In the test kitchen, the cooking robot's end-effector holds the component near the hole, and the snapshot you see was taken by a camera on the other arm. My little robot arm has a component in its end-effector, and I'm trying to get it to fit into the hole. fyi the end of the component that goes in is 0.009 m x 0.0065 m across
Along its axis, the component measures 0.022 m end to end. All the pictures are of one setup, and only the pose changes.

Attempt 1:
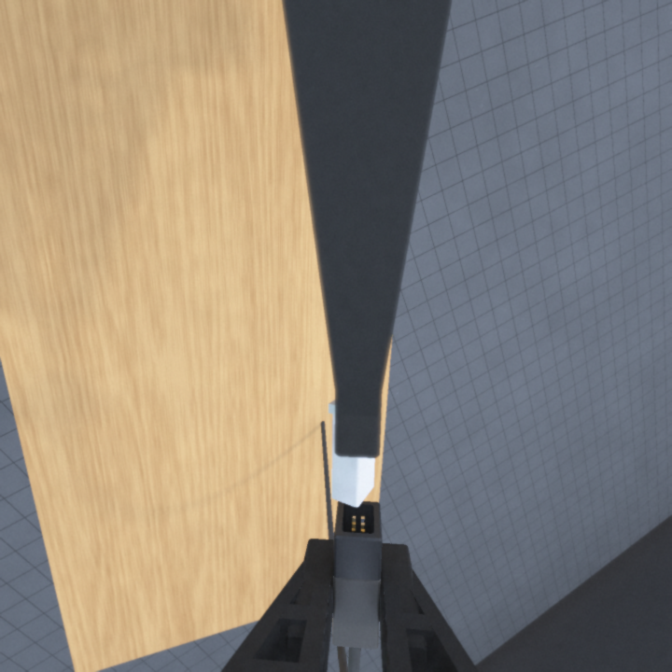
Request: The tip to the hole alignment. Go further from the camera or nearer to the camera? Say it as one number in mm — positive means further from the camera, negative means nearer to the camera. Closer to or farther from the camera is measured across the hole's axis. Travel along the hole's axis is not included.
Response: -0.3
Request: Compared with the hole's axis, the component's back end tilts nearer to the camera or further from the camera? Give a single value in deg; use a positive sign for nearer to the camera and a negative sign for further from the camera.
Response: 0
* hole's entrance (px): (358, 517)

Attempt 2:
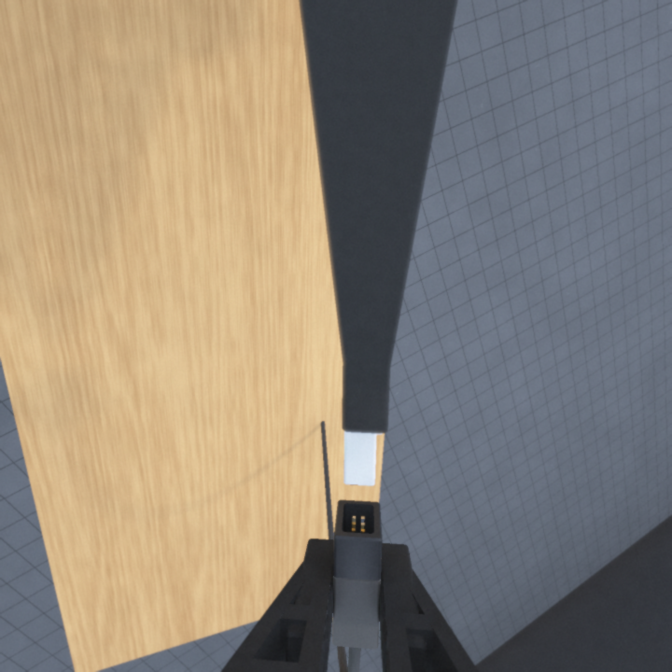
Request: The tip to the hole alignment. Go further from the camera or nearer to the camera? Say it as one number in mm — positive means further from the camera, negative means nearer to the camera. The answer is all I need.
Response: 0.0
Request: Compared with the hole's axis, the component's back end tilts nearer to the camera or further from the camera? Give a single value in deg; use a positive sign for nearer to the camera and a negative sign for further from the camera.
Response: 0
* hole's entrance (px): (358, 517)

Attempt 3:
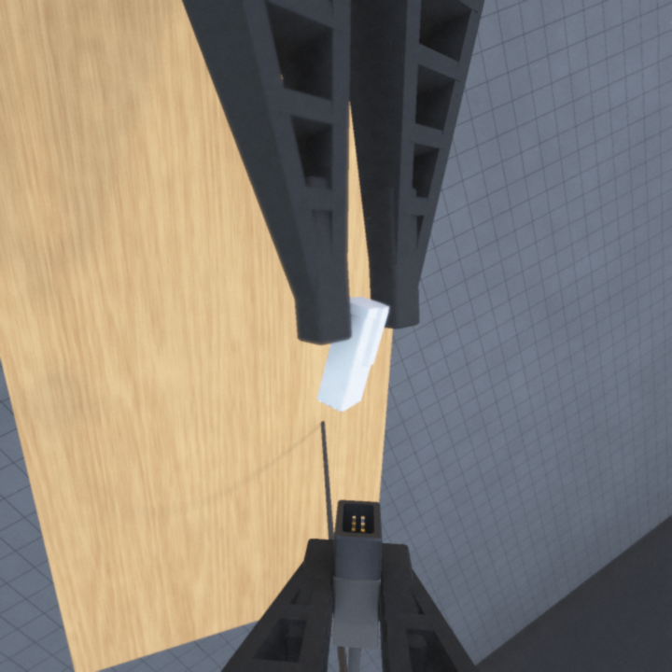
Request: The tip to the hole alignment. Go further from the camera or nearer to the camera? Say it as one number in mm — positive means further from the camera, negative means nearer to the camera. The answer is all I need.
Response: -0.9
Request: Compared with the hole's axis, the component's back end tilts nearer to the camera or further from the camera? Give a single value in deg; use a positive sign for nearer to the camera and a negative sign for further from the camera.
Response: 4
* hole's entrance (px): (358, 517)

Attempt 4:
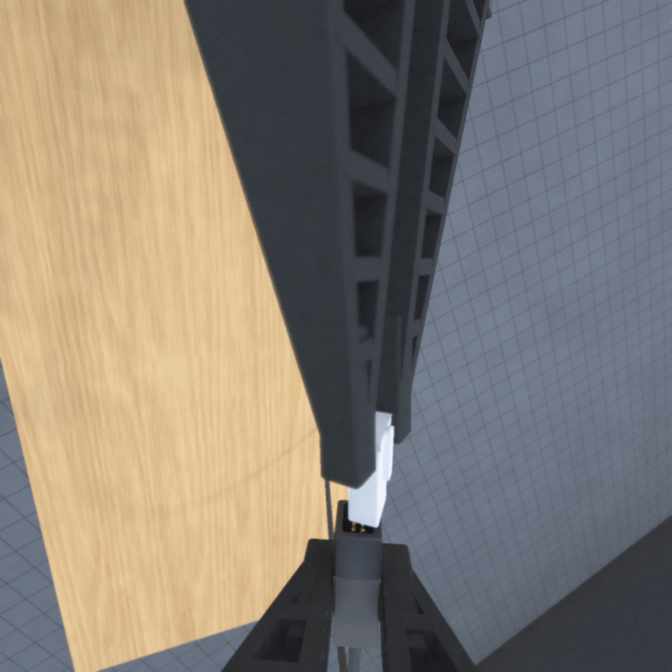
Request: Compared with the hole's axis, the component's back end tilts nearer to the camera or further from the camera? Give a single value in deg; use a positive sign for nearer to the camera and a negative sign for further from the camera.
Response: 10
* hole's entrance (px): (358, 517)

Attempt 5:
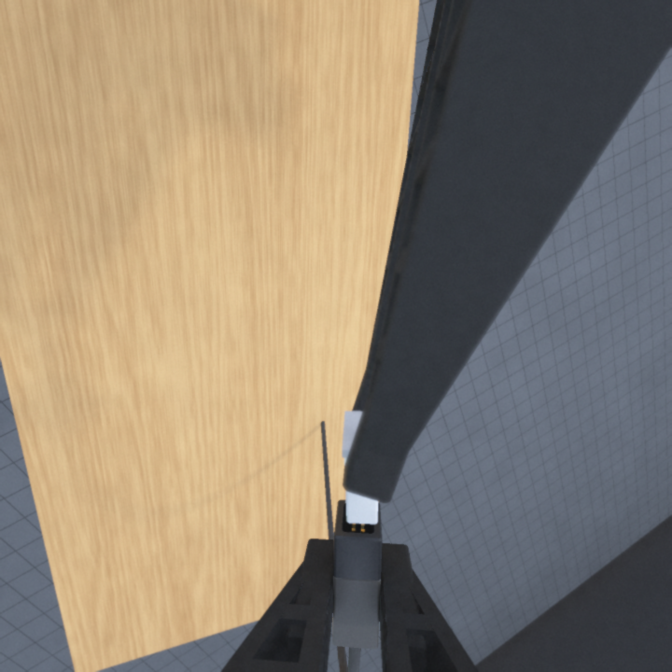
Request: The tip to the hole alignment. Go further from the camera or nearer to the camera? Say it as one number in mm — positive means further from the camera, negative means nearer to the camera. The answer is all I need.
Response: 1.1
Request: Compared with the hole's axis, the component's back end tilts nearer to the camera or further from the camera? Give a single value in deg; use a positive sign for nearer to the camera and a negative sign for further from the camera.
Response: 18
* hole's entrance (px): (358, 517)
